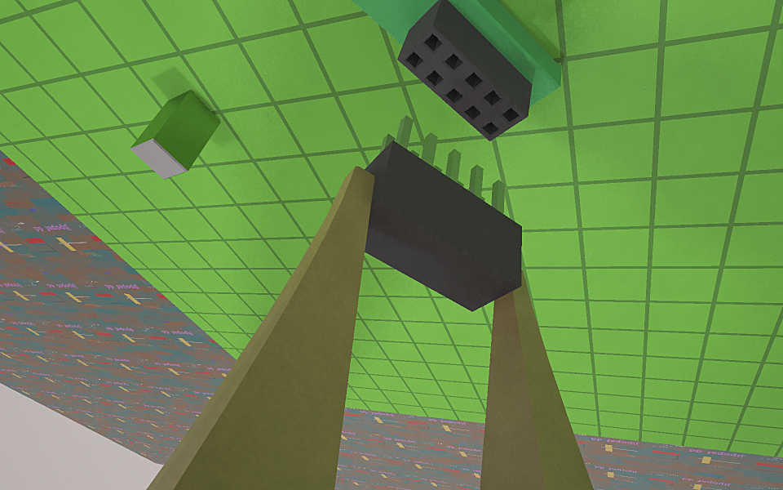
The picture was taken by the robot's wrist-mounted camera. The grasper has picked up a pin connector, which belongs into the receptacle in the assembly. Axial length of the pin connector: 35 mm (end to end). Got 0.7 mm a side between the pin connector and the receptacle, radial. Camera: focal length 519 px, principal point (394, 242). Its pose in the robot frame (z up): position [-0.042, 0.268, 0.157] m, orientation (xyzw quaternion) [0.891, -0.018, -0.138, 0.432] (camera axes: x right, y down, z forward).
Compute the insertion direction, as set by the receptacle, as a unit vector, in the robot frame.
[0.00, 0.00, -1.00]
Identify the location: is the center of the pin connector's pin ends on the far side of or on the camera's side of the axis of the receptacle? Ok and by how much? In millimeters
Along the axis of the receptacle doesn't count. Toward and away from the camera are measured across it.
5.3 mm to the far side
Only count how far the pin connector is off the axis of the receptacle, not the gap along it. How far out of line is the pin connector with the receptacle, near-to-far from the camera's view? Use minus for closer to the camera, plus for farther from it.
+5.3 mm
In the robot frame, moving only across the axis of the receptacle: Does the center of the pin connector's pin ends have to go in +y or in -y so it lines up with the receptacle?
+y
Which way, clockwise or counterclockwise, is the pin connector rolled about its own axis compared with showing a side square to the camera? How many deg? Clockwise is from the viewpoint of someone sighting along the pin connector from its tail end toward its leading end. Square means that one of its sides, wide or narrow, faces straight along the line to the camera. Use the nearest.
33° clockwise
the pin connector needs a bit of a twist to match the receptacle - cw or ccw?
cw
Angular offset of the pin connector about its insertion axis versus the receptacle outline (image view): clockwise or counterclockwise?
counterclockwise
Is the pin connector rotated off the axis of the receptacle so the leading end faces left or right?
left
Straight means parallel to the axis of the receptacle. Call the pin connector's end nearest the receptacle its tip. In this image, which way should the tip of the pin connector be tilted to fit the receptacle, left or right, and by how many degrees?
Right, 4 degrees
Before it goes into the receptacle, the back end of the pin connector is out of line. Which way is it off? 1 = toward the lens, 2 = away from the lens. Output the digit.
1
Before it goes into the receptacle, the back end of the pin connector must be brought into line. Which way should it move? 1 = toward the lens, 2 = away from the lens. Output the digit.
2
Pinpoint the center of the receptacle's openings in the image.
(463, 89)
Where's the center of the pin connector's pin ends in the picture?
(445, 161)
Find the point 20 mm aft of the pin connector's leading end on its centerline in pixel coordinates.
(437, 215)
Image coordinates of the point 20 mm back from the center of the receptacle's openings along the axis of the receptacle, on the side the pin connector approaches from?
(452, 133)
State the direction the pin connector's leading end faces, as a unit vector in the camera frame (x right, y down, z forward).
[0.16, -0.77, 0.62]
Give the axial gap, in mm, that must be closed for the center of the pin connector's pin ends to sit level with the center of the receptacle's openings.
25.5 mm
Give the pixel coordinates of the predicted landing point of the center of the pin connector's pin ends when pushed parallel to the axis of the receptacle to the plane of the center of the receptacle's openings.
(459, 103)
